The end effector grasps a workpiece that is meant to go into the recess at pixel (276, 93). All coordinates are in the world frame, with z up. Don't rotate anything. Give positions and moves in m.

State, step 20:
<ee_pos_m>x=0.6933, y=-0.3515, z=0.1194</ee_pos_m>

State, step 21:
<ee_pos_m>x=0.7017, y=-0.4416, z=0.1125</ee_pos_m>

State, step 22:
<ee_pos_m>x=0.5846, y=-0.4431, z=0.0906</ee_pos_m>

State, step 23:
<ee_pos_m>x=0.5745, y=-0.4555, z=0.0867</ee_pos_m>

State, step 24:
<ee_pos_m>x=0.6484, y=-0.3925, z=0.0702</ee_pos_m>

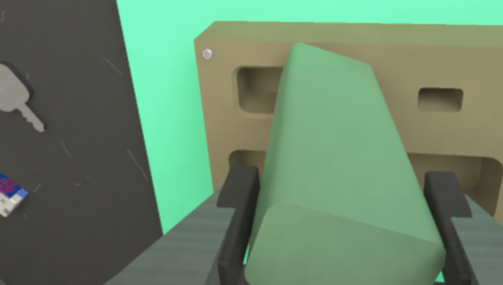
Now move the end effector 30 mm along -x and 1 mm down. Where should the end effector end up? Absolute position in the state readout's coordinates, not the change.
x=0.6184, y=-0.3925, z=0.0692
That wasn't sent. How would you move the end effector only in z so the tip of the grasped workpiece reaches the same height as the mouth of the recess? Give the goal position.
x=0.6484, y=-0.3925, z=0.0659
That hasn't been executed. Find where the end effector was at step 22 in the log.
x=0.5846, y=-0.4431, z=0.0906
